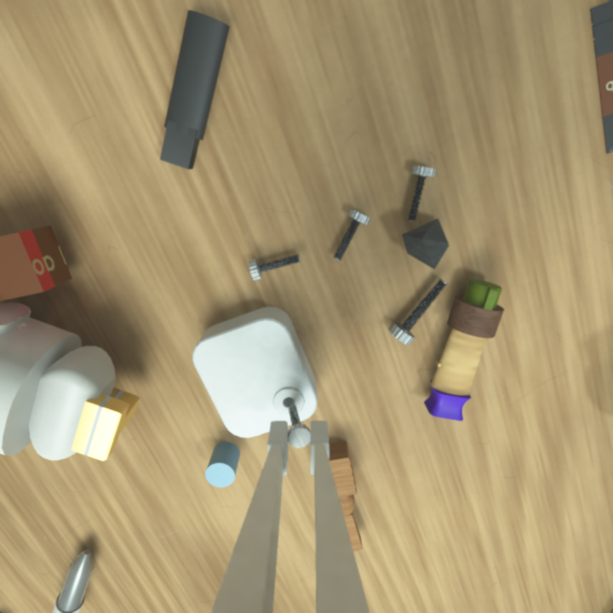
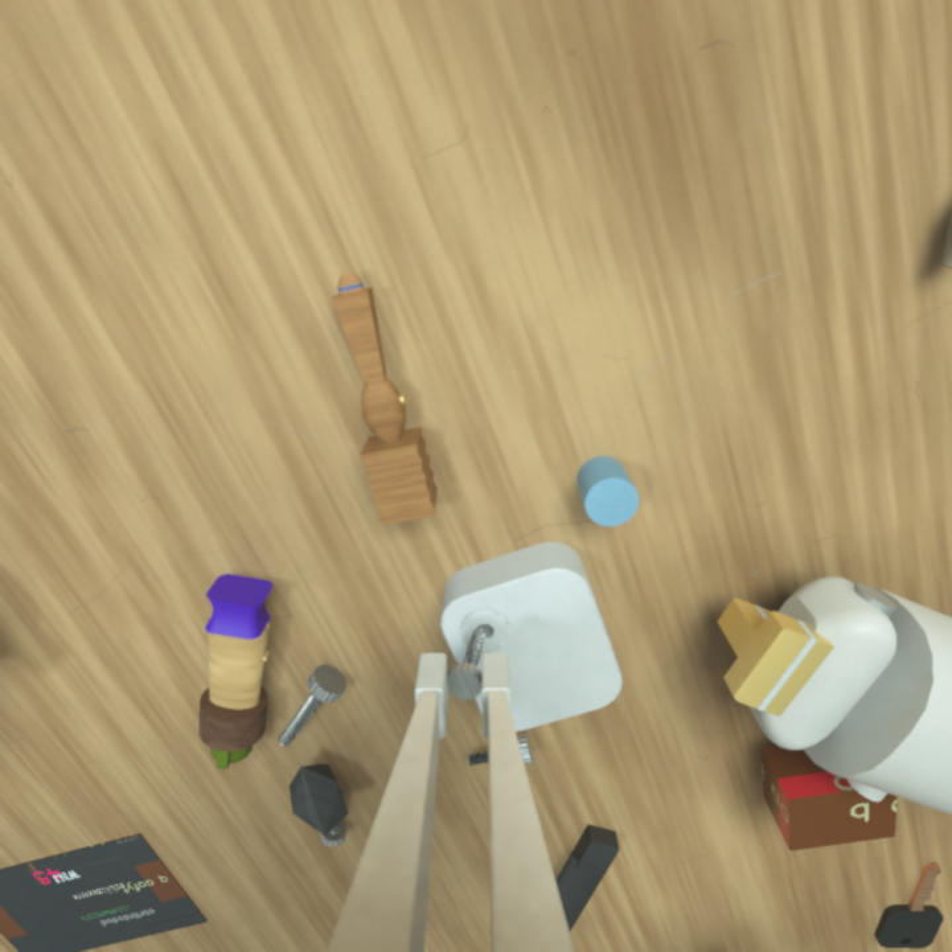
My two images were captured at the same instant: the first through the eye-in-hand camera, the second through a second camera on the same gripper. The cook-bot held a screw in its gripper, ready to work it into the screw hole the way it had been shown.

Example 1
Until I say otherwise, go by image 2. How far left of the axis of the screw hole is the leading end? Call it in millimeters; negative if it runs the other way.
1.7
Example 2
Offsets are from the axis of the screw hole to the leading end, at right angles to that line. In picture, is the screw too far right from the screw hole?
No
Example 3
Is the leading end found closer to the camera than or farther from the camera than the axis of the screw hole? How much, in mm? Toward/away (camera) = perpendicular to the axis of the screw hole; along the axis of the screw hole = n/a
1.1 mm closer
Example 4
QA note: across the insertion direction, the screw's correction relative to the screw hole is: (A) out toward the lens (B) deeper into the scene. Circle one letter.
B
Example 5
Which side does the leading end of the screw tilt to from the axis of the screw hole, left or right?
right
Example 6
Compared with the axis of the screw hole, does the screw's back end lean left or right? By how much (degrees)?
10° left
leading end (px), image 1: x=292, y=407
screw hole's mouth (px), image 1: x=288, y=402
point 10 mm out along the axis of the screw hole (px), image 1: x=287, y=415
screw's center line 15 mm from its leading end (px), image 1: x=297, y=427
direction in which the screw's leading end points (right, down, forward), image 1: [-0.17, -0.31, 0.93]
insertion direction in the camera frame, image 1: [0.01, -0.31, 0.95]
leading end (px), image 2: x=479, y=634
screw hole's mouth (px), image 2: x=484, y=632
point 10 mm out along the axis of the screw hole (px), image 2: x=484, y=654
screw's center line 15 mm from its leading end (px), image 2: x=468, y=667
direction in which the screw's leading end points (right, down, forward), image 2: [0.19, -0.36, 0.91]
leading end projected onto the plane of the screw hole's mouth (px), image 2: x=479, y=628
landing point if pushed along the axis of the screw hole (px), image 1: x=292, y=404
